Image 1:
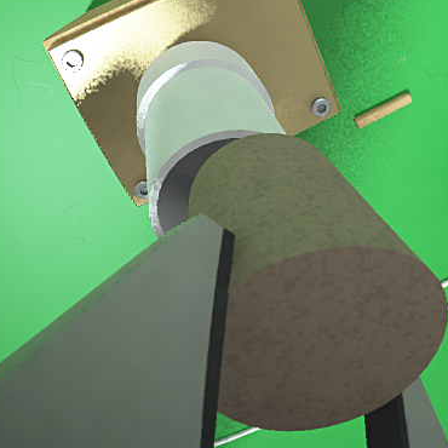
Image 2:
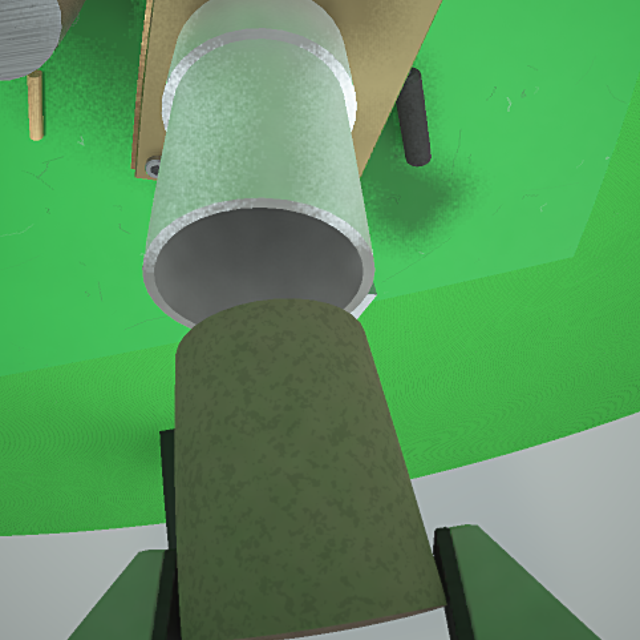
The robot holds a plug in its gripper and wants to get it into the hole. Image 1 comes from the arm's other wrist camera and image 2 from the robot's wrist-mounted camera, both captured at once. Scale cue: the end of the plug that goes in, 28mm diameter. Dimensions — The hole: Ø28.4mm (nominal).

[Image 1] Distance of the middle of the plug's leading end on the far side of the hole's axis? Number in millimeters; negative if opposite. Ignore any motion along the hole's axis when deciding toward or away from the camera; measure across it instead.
-3
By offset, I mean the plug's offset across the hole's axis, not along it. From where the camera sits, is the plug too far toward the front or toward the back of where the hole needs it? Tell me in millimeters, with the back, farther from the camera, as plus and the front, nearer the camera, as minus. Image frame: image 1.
-3 mm
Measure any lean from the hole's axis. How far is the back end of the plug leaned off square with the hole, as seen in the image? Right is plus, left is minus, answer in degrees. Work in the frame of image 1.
-2°
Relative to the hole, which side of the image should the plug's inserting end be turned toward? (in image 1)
Left
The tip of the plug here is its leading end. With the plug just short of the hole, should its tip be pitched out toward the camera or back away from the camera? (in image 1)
Out toward the camera
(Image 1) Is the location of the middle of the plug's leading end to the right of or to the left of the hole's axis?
Right
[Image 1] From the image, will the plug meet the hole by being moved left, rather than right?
Yes
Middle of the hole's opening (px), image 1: [233, 206]
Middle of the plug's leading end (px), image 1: [265, 203]
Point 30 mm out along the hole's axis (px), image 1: [274, 316]
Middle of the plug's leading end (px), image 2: [271, 355]
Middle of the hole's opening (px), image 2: [258, 281]
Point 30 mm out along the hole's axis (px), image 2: [264, 502]
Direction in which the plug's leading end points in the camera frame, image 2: [-0.17, -0.78, 0.60]
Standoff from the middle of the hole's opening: 8 mm
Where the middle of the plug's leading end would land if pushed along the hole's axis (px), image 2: [270, 307]
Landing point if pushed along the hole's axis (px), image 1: [255, 181]
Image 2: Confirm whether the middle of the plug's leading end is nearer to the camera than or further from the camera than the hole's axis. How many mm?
6 mm further
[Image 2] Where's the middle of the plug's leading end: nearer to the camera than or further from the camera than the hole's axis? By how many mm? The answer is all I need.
6 mm further
